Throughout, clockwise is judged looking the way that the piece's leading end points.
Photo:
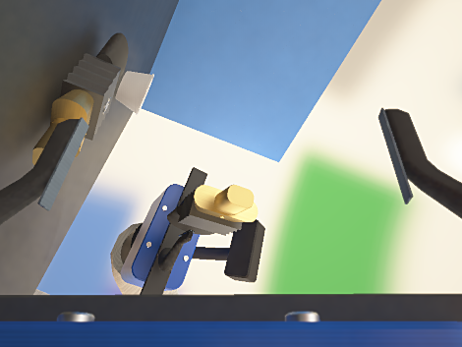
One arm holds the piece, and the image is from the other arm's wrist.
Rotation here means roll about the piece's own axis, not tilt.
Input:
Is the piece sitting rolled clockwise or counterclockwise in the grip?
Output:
clockwise

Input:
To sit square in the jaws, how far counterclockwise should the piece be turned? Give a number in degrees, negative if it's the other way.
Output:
6
